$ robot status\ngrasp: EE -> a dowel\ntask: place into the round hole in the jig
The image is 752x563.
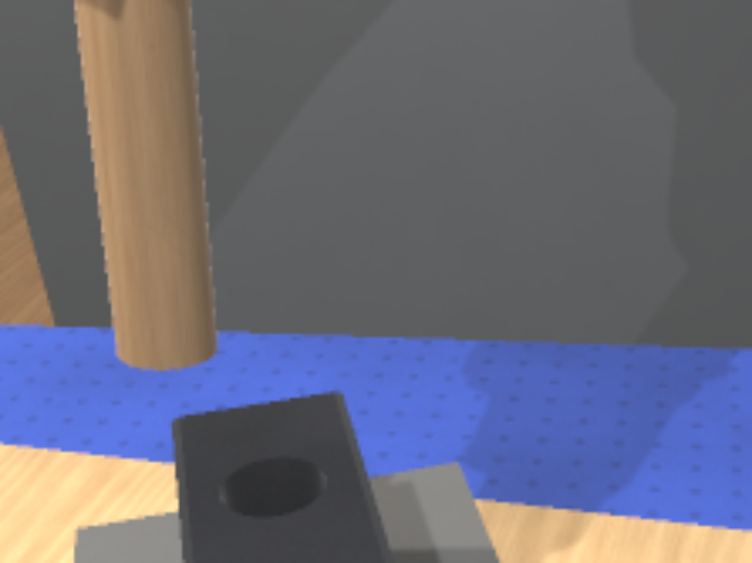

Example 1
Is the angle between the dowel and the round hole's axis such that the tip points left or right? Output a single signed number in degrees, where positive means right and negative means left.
-6
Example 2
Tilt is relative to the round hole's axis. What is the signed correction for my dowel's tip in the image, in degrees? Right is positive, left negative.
6°
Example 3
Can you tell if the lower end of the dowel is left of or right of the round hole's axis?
left
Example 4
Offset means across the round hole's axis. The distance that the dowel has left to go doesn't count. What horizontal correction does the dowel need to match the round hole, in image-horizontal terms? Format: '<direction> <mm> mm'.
right 10.5 mm
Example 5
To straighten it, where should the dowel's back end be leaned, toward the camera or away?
It should be leaned toward the camera.
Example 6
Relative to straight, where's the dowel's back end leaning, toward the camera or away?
It's leaning away from the camera.
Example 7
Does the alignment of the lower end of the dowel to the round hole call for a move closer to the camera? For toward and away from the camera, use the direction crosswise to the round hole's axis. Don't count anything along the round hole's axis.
yes
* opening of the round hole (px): (273, 486)
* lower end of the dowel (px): (167, 349)
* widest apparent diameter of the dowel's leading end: 101 px
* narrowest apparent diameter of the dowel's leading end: 39 px
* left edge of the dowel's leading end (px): (116, 353)
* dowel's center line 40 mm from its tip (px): (137, 44)
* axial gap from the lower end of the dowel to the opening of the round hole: 19.6 mm
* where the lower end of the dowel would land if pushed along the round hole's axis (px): (193, 469)
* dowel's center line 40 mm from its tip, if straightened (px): (102, 51)
